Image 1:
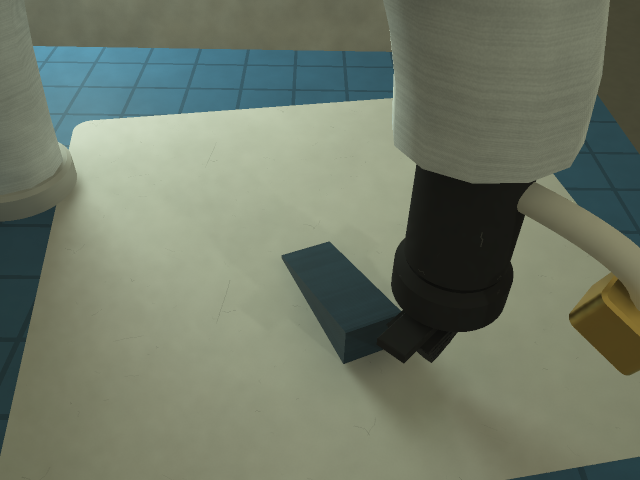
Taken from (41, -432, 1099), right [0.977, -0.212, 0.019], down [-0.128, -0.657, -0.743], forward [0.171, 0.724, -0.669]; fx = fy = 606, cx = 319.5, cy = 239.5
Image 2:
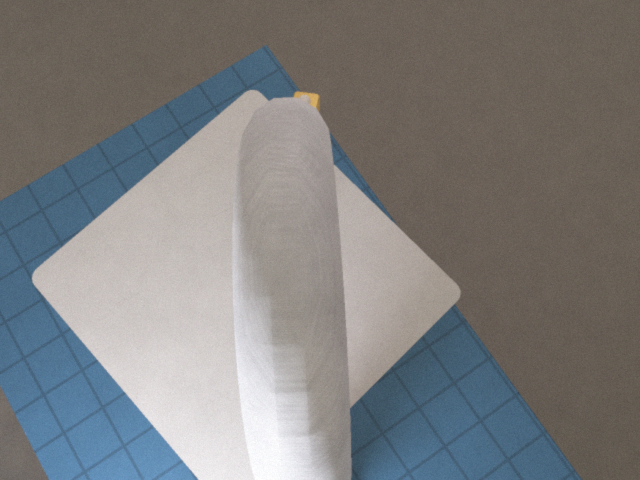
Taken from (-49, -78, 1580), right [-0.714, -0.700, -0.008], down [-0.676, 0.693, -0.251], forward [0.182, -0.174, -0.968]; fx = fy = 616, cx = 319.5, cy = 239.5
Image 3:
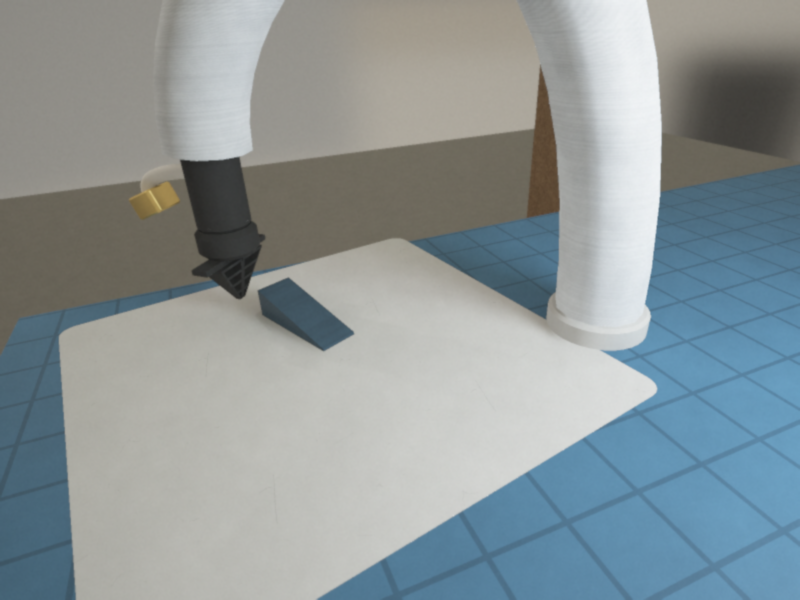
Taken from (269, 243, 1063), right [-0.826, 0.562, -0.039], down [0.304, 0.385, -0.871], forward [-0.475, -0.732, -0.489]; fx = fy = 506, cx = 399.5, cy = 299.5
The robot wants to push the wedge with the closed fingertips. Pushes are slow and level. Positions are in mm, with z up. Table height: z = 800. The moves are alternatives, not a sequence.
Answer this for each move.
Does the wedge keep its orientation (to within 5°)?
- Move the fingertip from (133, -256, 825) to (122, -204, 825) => Yes
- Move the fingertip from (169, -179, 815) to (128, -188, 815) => No
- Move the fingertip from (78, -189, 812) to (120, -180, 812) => Yes
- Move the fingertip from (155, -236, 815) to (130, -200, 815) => Yes
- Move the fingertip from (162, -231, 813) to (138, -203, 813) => Yes
